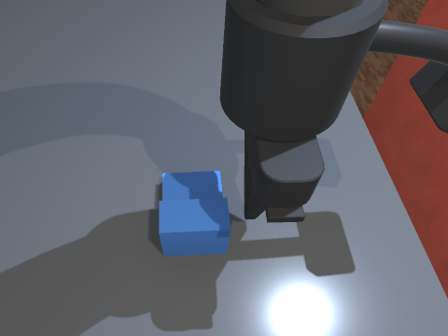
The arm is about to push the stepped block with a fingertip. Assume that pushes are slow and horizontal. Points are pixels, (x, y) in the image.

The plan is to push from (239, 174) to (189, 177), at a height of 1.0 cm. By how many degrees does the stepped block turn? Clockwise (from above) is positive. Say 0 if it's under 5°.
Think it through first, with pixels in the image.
In the image, it goes mostly left.
The center of mass is at (193, 215).
The push's line passes above the center of mass.
Pushing left, above the center of mass, turns it counterclockwise.
Answer: -31
